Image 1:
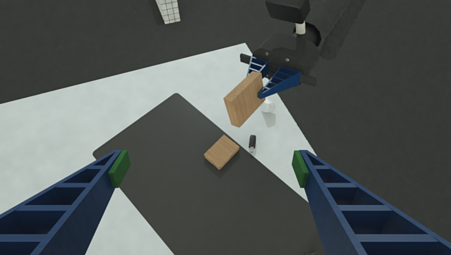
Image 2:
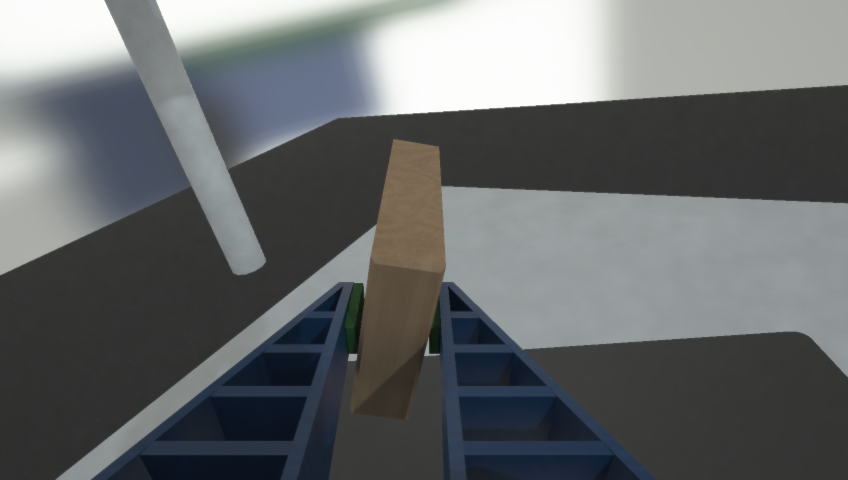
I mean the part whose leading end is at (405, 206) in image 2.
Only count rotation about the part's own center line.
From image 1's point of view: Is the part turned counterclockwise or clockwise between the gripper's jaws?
counterclockwise

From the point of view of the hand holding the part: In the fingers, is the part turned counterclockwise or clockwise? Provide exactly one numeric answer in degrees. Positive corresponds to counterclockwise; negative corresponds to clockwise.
-10

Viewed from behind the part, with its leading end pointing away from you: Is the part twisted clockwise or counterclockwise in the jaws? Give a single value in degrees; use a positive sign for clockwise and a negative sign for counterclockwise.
10

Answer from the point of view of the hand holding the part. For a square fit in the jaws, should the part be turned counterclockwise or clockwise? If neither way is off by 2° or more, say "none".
counterclockwise
